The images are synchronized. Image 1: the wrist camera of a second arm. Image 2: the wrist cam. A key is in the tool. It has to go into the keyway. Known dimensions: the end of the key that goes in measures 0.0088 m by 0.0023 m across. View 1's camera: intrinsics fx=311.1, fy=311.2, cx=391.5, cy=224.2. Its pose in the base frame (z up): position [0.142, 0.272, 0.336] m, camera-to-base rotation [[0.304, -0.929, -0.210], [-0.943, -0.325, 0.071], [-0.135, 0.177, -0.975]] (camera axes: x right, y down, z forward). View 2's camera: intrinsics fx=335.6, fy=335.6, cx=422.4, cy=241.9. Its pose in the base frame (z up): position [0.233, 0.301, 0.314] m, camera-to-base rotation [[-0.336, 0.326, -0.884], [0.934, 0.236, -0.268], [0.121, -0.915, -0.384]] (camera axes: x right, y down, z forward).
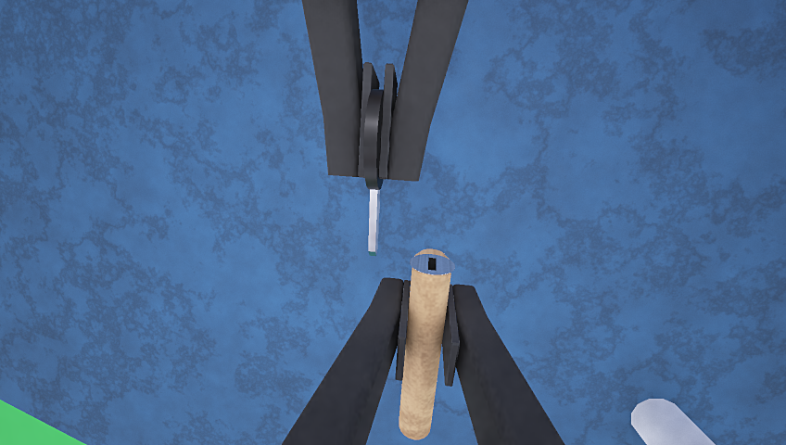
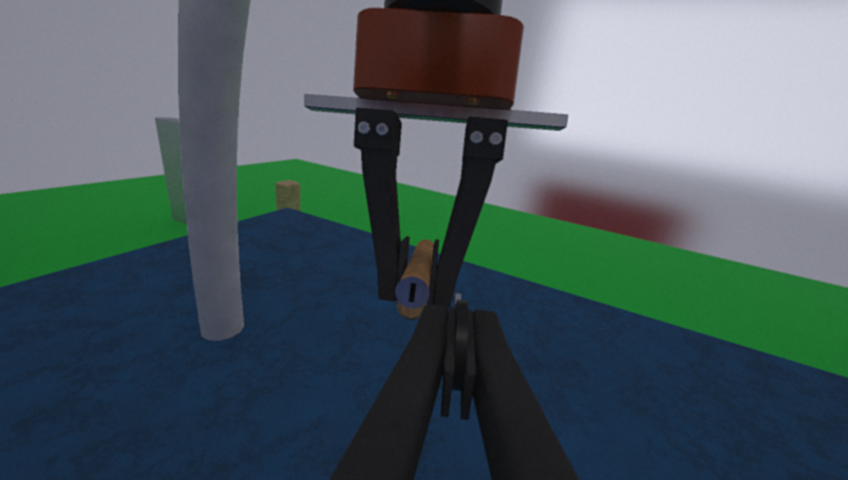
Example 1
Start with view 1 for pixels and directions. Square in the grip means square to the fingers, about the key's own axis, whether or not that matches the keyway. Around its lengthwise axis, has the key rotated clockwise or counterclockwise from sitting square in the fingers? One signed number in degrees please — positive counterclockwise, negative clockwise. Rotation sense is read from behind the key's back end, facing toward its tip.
0
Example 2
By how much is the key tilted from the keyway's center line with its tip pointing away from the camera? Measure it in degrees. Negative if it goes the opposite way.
1
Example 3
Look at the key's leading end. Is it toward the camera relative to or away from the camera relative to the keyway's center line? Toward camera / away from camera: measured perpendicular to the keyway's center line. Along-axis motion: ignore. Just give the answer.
away
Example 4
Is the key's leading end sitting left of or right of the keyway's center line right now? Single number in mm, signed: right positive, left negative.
-19.4
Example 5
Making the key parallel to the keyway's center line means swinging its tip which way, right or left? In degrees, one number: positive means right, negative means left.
0
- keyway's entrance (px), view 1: (432, 263)
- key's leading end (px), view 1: (373, 254)
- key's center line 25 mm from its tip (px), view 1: (375, 179)
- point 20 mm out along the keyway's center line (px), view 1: (438, 204)
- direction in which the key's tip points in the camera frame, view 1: [-0.05, 0.93, 0.35]
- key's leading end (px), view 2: (457, 300)
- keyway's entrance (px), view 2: (412, 292)
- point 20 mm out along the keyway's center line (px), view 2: (406, 312)
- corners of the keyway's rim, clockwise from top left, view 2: (410, 282), (416, 283), (414, 302), (408, 301)
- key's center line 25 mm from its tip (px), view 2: (457, 327)
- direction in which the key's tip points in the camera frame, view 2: [0.09, -0.21, 0.97]
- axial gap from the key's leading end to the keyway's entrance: 1.2 mm
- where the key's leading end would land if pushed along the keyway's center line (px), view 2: (456, 299)
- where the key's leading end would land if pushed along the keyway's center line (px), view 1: (373, 257)
